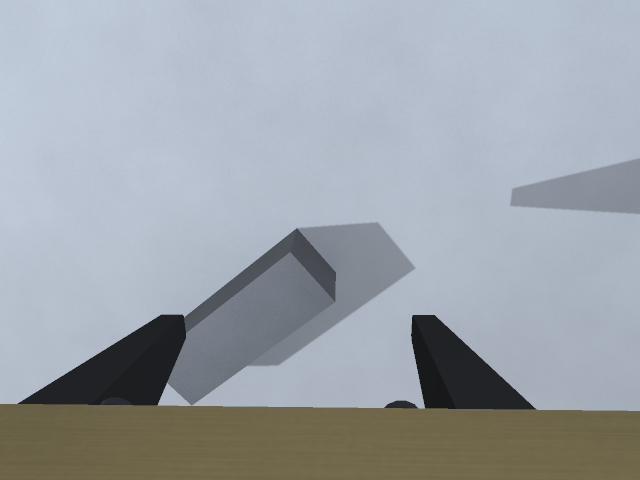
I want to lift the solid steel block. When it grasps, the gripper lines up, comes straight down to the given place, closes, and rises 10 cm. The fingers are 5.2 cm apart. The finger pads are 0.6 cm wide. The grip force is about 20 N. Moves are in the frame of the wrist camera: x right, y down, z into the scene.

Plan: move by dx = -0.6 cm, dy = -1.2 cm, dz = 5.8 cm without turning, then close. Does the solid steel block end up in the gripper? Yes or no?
No

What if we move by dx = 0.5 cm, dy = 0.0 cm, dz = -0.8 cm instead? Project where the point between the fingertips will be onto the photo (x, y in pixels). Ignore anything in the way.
(318, 332)

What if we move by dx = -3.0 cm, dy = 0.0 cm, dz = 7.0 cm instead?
(225, 291)
